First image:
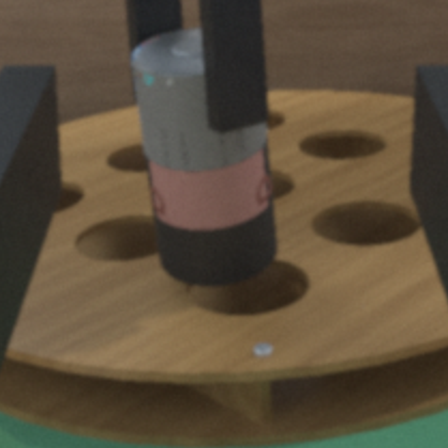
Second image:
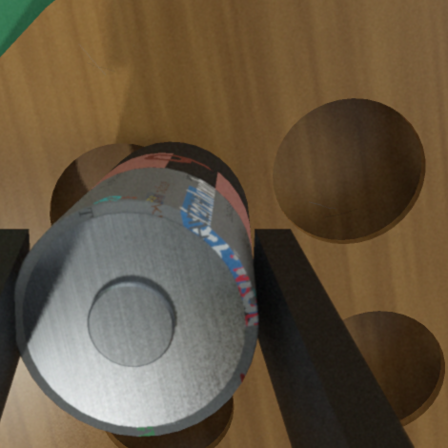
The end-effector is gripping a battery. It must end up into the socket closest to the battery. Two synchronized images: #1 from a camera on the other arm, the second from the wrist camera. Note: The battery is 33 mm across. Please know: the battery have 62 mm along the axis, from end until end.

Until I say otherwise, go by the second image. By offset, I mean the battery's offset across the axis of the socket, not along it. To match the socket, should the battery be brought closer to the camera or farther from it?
Farther
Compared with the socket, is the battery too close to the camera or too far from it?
Too close
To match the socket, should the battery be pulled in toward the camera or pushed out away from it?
Pushed out
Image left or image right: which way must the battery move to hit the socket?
Image left
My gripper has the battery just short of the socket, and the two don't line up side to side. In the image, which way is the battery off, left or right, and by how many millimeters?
Right, 11.0 mm
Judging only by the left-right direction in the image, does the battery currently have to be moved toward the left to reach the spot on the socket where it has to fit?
Yes
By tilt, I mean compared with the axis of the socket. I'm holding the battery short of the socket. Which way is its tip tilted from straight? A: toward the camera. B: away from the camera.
B
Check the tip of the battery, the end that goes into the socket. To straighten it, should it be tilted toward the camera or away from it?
Toward the camera
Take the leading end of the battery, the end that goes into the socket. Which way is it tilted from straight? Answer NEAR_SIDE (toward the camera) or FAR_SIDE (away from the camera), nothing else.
FAR_SIDE
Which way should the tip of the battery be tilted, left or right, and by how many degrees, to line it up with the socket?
Left, 6.3 degrees
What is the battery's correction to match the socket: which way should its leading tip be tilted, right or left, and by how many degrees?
Left, 6.3 degrees
